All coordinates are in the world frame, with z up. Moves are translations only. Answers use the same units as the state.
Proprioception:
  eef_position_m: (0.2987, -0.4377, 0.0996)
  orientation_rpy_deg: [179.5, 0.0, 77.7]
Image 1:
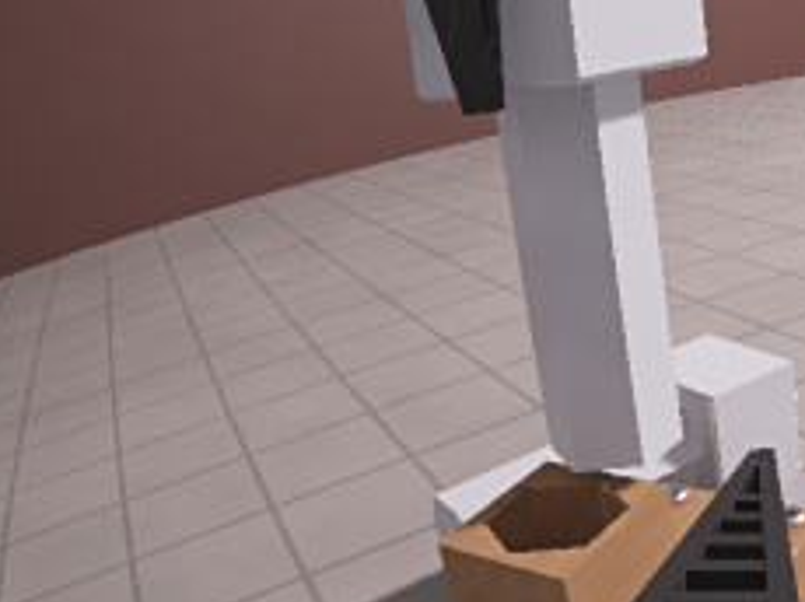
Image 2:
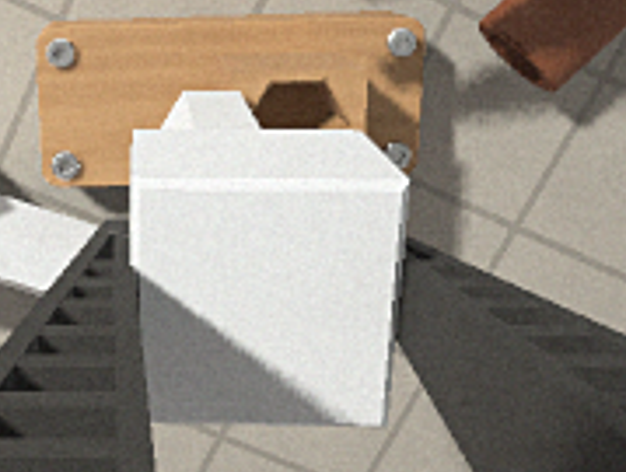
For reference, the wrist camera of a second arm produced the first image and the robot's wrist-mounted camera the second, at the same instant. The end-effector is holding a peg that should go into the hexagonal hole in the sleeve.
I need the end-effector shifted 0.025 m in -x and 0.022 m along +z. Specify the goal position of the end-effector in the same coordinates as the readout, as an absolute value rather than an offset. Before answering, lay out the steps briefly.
Now at (0.2987, -0.4377, 0.0996)
Move by (-0.0250, 0.0000, 0.0220)
x: 0.2987 - 0.0250 = 0.2737
y: -0.4377 + 0.0000 = -0.4377
z: 0.0996 + 0.0220 = 0.1216
=> (0.2737, -0.4377, 0.1216)

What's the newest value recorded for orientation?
[179.5, 0.0, 77.7]
